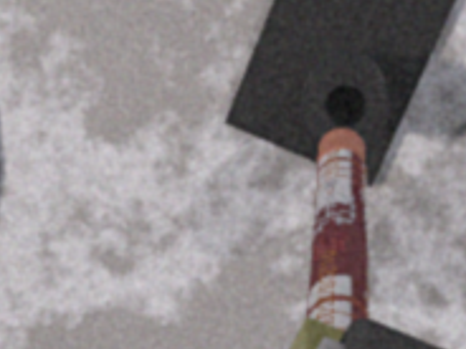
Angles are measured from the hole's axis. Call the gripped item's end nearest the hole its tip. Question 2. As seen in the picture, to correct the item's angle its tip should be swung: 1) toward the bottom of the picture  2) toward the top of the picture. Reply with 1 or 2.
1
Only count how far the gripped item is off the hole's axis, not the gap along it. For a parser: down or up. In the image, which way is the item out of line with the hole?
down
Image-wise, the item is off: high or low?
Low
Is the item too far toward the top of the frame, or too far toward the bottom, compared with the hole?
Too far toward the bottom
